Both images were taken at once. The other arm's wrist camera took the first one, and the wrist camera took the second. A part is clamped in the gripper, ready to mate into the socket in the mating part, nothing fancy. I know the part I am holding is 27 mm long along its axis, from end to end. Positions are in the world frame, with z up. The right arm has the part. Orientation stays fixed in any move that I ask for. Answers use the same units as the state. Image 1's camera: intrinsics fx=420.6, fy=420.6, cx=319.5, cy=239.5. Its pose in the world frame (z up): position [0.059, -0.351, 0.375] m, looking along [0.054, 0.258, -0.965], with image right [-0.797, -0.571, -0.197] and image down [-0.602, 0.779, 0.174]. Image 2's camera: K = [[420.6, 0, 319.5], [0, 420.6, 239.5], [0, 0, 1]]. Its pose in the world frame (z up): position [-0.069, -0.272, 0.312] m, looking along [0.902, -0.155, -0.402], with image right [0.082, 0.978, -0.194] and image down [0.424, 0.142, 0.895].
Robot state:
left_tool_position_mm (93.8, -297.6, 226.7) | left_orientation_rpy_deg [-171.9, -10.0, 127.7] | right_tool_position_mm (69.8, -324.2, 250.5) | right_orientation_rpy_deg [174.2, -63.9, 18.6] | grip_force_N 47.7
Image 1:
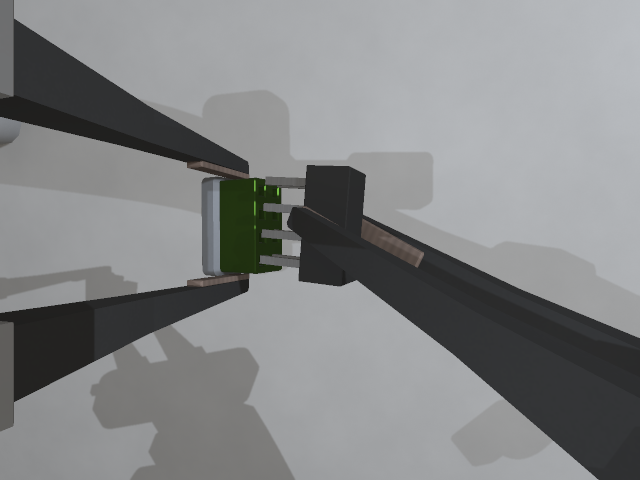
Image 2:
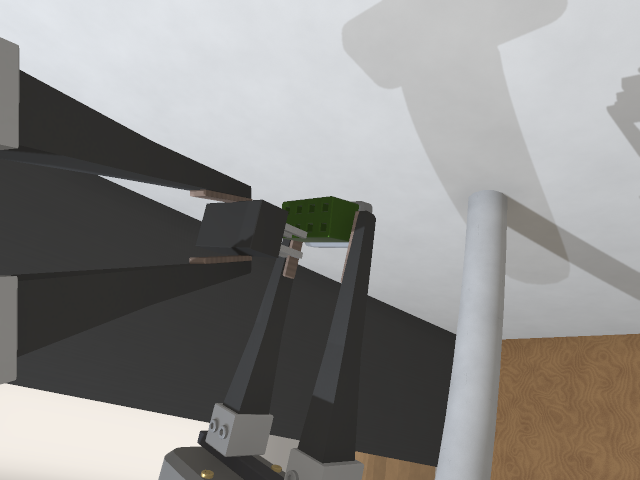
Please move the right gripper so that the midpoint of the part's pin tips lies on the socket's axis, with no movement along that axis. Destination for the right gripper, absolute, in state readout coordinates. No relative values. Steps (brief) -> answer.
Now at (69.8, -324.2, 250.5)
Move by (-4.9, 0.4, -11.4)
x: 69.8 - 4.9 = 64.9
y: -324.2 + 0.4 = -323.8
z: 250.5 - 11.4 = 239.1
=> (64.9, -323.8, 239.1)
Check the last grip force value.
47.7 N
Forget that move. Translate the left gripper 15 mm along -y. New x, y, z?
(93.8, -312.6, 226.7)
